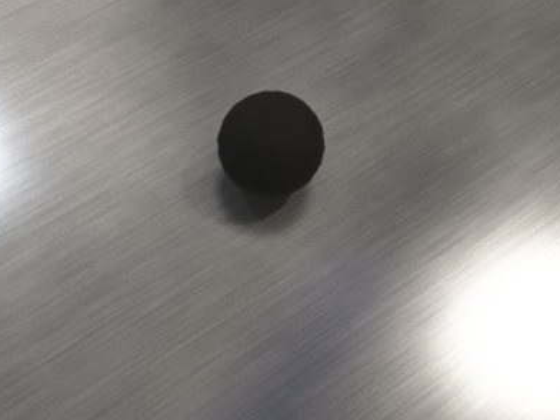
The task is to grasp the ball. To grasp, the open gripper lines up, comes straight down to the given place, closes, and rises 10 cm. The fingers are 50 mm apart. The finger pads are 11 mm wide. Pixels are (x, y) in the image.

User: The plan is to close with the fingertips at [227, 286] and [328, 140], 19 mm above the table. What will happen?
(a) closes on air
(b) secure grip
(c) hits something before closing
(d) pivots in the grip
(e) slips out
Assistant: c
